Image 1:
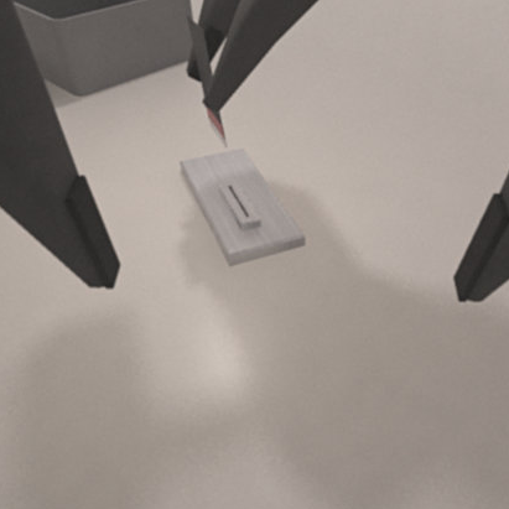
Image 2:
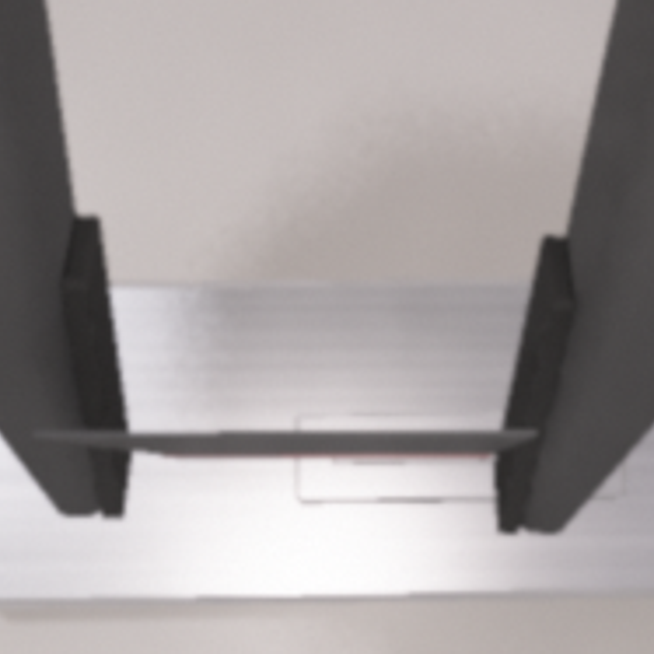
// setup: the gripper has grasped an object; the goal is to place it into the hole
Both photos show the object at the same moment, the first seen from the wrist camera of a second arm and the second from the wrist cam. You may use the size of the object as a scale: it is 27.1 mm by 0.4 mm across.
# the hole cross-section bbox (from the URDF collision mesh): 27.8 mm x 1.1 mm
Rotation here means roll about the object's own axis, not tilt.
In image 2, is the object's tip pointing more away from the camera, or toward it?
away
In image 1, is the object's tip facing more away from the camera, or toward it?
away
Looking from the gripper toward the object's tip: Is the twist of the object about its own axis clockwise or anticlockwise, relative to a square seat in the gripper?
anticlockwise
